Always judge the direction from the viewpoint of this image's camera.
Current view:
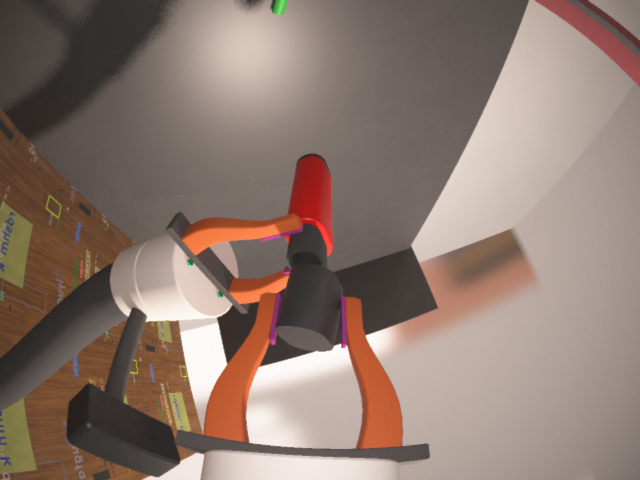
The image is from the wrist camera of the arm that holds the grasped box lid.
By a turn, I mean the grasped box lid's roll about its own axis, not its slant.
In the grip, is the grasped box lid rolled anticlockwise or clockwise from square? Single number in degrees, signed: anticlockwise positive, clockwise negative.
22
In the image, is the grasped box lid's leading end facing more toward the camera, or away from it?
away
